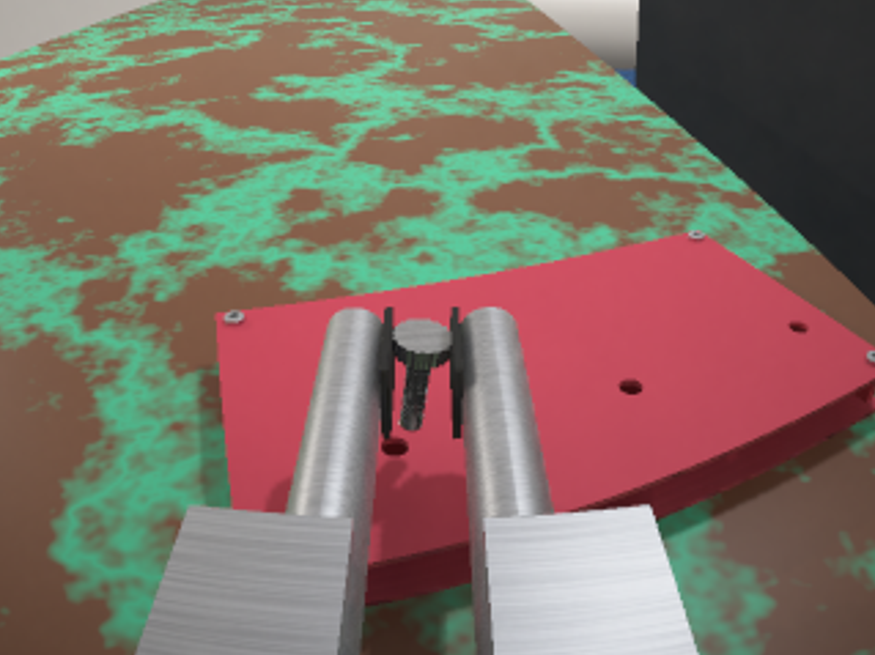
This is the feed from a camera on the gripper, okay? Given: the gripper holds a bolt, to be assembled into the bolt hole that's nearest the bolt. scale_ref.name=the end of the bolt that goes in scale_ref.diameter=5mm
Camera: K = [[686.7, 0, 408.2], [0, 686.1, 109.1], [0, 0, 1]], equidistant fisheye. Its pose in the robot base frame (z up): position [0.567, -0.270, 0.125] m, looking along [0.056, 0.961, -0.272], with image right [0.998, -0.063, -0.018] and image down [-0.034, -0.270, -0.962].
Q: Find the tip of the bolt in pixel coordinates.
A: (410, 424)

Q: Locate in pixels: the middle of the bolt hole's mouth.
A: (394, 446)

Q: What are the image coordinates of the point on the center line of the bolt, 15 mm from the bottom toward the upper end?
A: (418, 370)

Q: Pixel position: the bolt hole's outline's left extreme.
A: (380, 447)

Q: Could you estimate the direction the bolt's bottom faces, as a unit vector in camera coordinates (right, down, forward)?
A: [-0.10, 0.96, 0.28]

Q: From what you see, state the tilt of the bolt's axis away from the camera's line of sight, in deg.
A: 48

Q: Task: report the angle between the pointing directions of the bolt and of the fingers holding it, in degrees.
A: 90

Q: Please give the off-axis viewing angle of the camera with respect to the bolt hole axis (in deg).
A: 46

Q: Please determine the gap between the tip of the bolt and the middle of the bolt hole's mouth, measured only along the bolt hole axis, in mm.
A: 8.6

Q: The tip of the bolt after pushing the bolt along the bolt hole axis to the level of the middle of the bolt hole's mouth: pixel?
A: (411, 452)

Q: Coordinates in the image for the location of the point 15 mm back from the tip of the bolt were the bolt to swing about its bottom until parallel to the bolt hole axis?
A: (409, 369)

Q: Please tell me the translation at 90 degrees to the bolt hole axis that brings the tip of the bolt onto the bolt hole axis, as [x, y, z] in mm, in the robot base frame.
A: [-3.5, 2.2, 0.0]

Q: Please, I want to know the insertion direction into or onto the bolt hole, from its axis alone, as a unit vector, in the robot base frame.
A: [0.00, 0.00, -1.00]

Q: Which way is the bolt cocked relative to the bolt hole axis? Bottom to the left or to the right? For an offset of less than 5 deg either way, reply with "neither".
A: left

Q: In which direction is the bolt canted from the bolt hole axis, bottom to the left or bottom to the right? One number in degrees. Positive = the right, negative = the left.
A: -7

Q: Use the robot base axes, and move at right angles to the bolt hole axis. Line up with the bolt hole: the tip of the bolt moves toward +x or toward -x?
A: -x

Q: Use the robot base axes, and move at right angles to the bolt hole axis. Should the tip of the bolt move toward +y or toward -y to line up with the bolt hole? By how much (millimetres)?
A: 2.2 mm +y

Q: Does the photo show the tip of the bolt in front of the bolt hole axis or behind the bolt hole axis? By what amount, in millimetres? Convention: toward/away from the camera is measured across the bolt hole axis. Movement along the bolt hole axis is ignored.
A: 2.1 mm in front
